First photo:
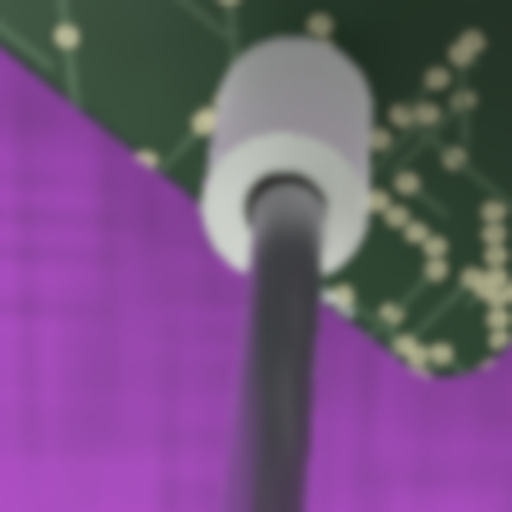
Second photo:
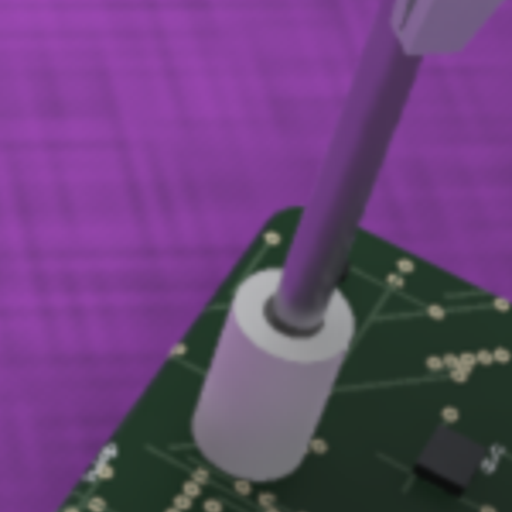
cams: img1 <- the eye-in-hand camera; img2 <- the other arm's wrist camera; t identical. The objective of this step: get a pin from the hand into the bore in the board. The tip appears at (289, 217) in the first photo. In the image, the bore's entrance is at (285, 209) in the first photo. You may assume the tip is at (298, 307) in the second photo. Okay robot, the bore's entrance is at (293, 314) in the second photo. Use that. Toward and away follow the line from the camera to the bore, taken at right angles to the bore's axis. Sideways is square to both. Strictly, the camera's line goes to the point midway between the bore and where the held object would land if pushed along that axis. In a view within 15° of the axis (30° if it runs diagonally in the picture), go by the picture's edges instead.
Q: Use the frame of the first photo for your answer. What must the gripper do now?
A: It's lined up and straight, so guide it straight in.
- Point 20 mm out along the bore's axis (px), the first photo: (271, 354)
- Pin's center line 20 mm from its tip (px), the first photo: (276, 365)
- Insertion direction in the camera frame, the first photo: [-0.07, -0.48, 0.87]
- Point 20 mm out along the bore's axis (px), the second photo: (353, 154)
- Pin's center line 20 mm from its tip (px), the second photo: (358, 145)
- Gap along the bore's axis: 1.3 mm
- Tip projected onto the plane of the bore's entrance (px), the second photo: (295, 317)
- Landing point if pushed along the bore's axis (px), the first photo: (290, 209)
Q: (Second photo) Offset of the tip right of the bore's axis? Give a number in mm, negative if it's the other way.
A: 0.2
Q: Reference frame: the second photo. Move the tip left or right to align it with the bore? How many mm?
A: 0.2 mm left
